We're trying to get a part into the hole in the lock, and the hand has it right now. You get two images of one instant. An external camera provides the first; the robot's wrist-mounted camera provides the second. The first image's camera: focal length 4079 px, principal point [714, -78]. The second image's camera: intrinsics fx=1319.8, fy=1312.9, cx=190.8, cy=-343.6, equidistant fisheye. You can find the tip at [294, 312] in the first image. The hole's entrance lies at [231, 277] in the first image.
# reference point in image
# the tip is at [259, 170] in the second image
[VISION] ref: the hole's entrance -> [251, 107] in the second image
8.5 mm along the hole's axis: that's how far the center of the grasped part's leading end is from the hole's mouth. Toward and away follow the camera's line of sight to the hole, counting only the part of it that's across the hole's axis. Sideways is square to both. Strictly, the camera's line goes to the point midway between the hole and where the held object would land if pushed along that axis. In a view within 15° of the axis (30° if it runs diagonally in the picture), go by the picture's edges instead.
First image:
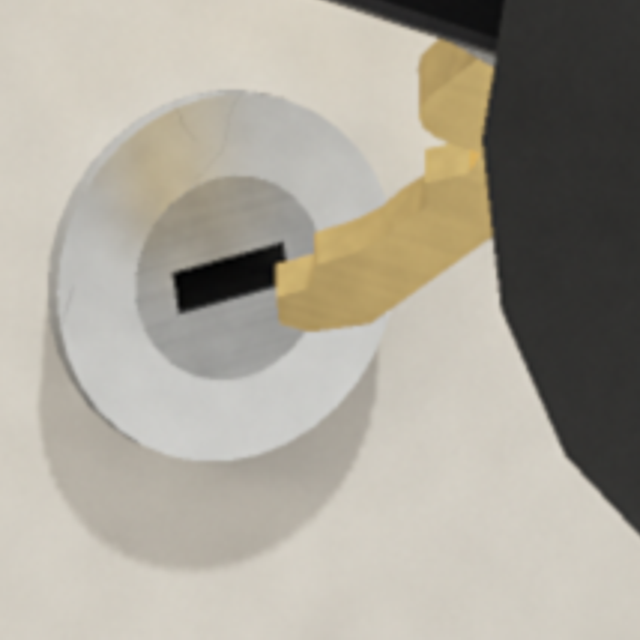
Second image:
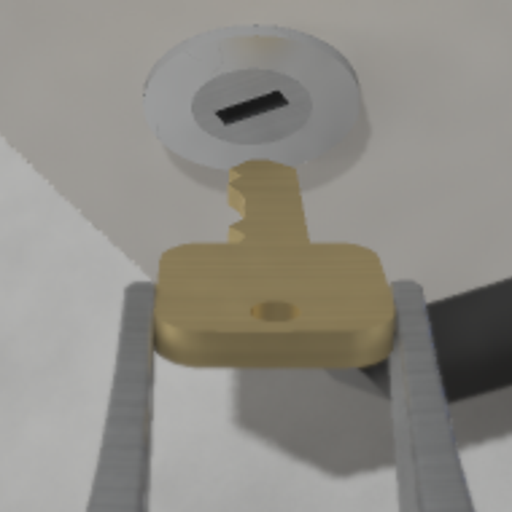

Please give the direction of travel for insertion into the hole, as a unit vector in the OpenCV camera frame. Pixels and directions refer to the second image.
[0.02, -0.51, 0.86]

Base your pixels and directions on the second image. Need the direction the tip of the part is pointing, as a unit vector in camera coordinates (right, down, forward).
[0.02, 0.06, 1.00]

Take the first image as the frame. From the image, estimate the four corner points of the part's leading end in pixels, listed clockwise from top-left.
[279, 291], [309, 300], [309, 332], [279, 324]

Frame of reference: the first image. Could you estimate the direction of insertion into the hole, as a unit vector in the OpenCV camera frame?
[-0.53, -0.09, 0.84]

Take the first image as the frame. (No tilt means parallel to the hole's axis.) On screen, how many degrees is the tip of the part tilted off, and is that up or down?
33.8°, down

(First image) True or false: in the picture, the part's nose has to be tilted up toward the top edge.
True

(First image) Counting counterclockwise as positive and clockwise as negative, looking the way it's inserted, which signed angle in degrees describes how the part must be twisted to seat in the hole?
28.9°

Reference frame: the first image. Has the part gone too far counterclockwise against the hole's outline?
No

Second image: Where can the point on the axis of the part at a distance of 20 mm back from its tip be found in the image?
[265, 236]

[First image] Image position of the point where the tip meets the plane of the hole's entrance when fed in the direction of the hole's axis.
[237, 289]

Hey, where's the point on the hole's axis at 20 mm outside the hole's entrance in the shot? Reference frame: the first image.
[370, 332]

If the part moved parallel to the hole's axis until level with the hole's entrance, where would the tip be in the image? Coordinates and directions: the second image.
[257, 111]

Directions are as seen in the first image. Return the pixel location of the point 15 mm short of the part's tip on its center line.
[424, 216]

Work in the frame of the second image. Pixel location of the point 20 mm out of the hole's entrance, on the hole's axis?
[254, 252]
